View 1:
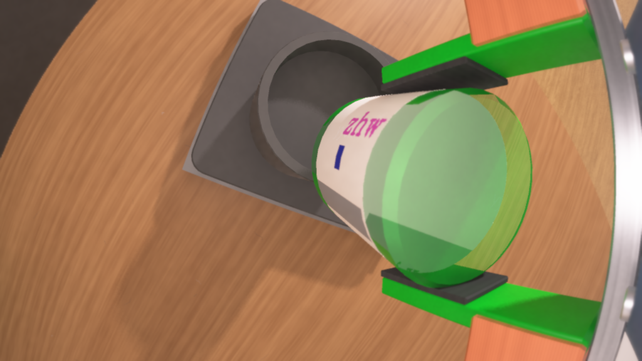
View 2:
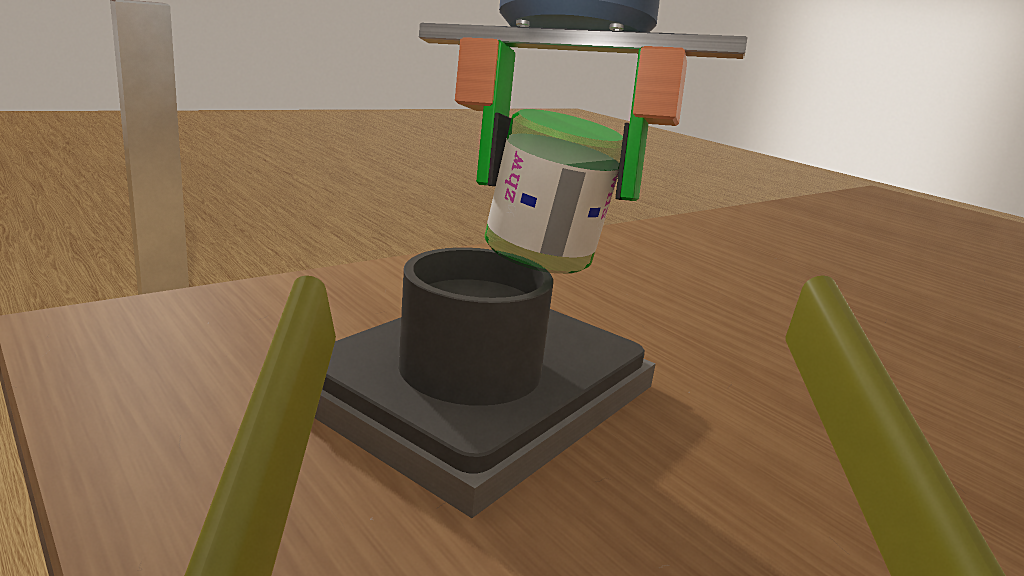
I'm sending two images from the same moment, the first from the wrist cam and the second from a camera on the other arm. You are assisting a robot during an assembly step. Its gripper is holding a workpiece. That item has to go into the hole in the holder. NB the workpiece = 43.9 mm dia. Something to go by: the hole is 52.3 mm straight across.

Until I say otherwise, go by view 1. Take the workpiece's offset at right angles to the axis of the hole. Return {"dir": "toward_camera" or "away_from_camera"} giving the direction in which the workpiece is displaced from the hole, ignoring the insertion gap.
{"dir": "away_from_camera"}

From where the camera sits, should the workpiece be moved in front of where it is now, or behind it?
in front

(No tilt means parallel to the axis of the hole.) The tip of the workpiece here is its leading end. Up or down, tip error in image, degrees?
Up 7°

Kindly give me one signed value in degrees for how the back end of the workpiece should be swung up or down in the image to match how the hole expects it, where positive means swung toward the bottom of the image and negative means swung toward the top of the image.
-7°

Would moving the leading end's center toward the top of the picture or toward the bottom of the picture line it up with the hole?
Up
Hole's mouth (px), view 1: [338, 105]
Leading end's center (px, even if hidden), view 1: [371, 160]
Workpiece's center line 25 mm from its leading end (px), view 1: [410, 173]
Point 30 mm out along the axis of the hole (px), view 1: [374, 87]
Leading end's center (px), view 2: [537, 251]
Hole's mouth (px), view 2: [479, 271]
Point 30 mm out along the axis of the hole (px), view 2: [485, 198]
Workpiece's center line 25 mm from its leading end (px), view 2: [553, 192]
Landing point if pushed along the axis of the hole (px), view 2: [534, 275]
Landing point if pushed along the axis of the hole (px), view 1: [359, 160]

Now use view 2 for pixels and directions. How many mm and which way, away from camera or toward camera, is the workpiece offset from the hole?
3.2 mm away from the camera.

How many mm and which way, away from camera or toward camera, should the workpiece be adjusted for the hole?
3.2 mm toward the camera.
